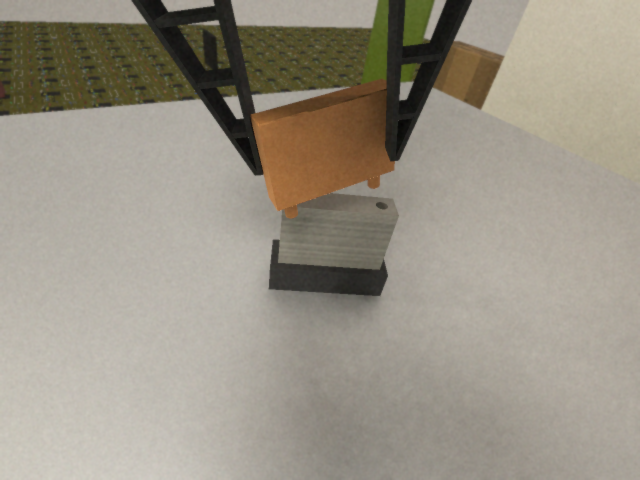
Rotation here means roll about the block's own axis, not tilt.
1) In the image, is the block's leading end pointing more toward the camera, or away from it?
away
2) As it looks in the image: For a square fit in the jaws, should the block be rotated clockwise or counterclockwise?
clockwise
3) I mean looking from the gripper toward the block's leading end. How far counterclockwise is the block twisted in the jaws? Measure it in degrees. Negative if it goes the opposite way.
23
